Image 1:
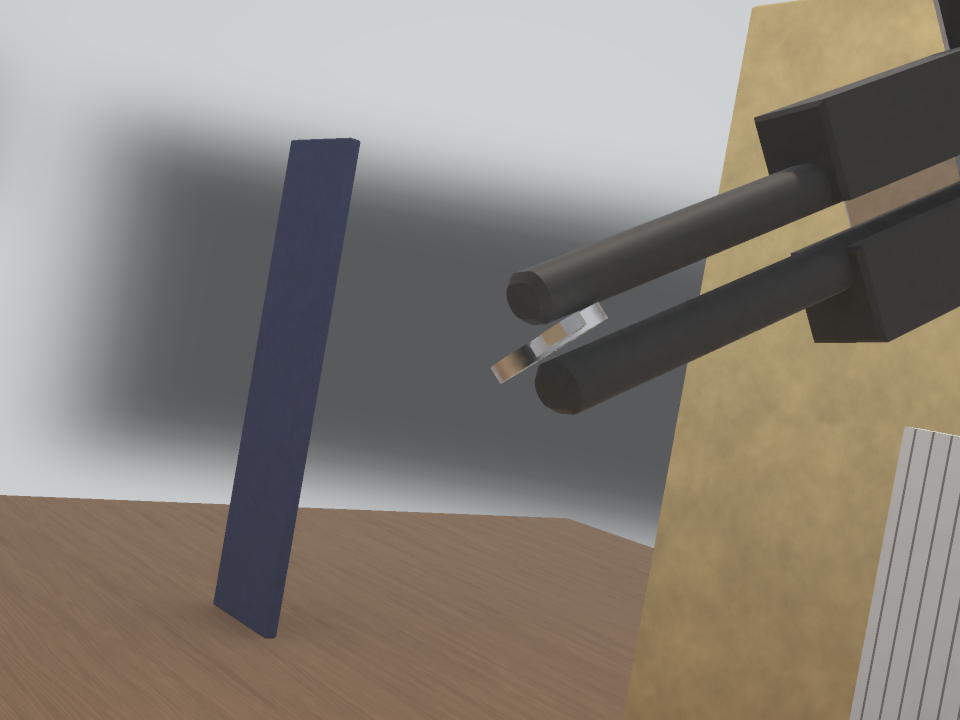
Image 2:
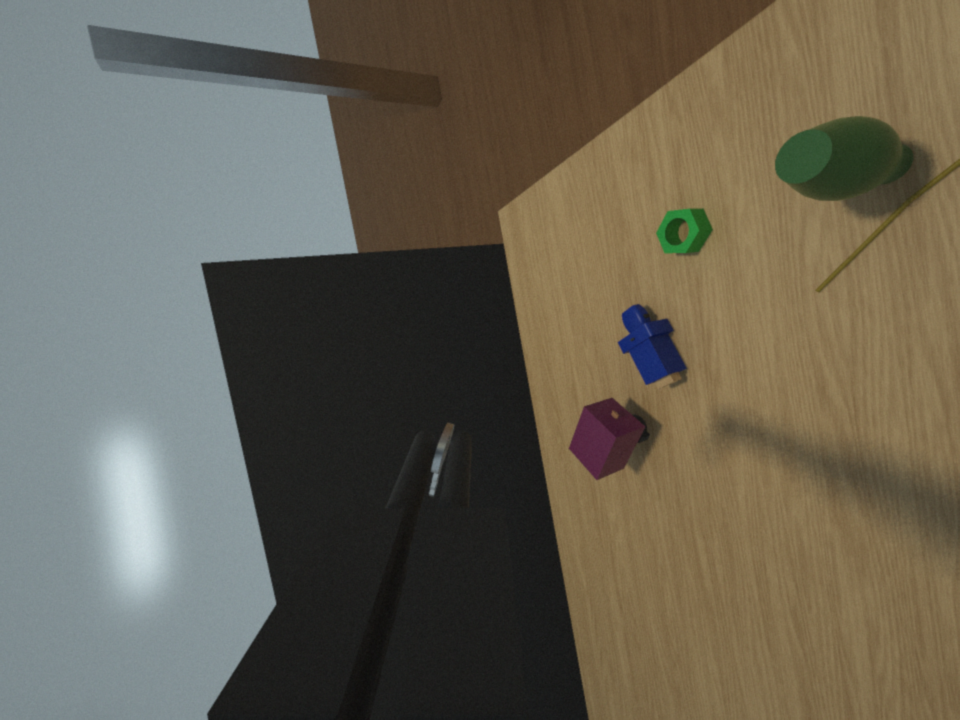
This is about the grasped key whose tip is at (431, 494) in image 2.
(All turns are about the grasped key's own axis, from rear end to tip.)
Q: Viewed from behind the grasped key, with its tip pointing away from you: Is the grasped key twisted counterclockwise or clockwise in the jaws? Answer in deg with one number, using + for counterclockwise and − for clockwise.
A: -13
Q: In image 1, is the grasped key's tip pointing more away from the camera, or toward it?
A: Toward
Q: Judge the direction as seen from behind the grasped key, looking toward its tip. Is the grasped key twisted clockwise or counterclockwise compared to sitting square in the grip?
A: Clockwise
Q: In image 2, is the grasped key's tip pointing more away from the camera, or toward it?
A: Away
